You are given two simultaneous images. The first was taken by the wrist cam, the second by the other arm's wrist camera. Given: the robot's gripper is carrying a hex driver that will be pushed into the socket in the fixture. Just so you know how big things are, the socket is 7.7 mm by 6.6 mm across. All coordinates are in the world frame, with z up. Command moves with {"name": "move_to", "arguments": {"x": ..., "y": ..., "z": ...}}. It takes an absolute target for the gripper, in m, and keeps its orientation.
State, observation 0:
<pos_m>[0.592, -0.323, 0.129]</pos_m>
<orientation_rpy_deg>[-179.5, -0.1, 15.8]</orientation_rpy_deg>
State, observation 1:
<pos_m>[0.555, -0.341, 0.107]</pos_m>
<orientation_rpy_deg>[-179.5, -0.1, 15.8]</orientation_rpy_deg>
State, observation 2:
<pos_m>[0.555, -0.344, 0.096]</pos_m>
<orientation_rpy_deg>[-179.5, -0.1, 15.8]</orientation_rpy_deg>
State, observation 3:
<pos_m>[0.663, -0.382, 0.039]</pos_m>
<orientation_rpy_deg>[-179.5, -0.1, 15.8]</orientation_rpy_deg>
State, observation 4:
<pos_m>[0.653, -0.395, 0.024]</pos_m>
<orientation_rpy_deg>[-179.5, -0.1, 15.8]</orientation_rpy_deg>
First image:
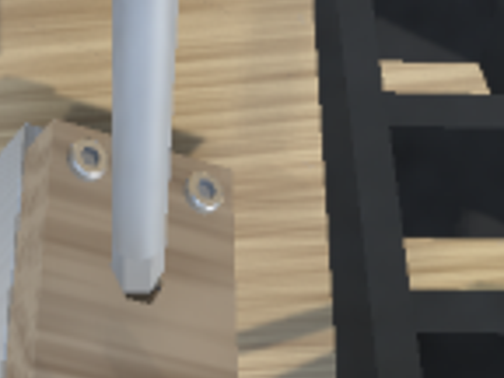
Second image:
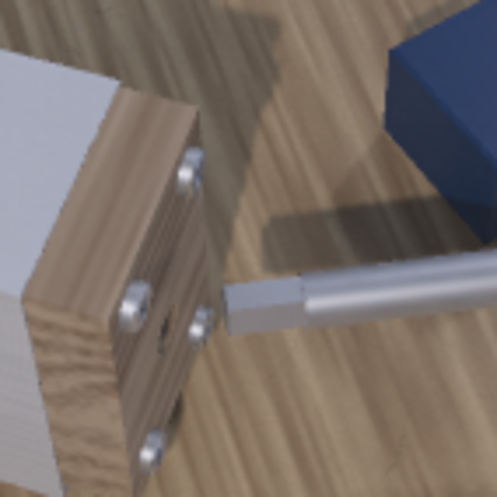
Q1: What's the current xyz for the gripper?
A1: [0.653, -0.395, 0.024]
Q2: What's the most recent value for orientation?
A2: [-179.5, -0.1, 15.8]
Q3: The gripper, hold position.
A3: {"name": "move_to", "arguments": {"x": 0.653, "y": -0.395, "z": 0.024}}
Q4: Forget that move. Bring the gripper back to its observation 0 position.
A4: {"name": "move_to", "arguments": {"x": 0.592, "y": -0.323, "z": 0.129}}
